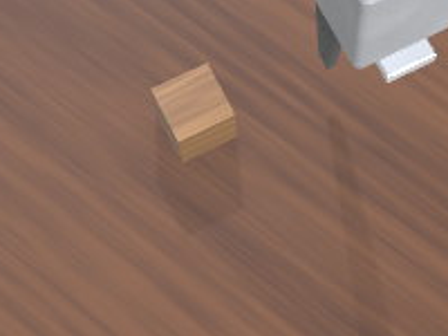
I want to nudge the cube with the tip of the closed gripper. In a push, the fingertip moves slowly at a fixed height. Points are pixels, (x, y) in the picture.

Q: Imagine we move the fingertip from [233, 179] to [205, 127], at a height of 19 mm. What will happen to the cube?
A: It slides along with almost no turn.

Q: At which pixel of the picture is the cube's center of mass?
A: [194, 113]

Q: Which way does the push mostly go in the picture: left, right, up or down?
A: up
